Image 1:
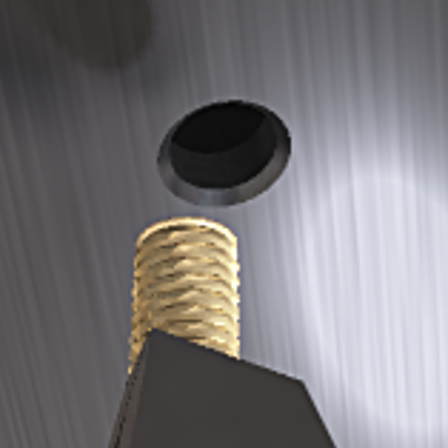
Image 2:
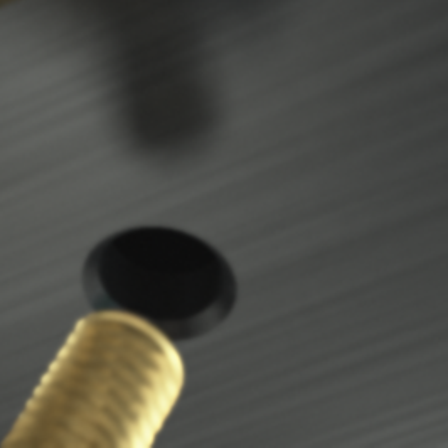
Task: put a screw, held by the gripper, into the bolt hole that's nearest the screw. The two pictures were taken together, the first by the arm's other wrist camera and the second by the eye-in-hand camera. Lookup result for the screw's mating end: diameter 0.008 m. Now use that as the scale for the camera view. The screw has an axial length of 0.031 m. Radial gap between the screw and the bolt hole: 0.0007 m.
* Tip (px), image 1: (186, 243)
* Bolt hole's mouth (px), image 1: (225, 155)
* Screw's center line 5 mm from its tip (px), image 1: (185, 301)
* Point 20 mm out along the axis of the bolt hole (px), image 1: (267, 328)
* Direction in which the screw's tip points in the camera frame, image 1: [-0.06, -0.70, 0.71]
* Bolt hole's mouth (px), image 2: (158, 284)
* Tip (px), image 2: (130, 355)
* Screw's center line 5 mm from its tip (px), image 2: (98, 409)
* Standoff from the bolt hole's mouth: 11.8 mm
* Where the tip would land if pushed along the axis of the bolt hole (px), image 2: (150, 231)
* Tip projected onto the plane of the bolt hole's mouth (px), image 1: (167, 145)
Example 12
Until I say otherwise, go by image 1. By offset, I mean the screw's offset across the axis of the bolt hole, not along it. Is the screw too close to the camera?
Yes.
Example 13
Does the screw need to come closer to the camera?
No.
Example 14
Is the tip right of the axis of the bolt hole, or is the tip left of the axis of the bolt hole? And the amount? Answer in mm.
Left, 4.5 mm
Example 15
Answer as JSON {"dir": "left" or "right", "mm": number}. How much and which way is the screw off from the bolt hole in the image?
{"dir": "left", "mm": 4.5}
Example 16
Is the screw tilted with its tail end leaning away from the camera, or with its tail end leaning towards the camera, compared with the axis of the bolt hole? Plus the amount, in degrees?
Away, 14°
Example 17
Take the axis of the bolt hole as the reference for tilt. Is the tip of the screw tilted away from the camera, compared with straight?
No
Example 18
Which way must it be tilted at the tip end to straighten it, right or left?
left
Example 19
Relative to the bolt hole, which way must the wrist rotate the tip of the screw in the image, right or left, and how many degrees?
Left, 11 degrees
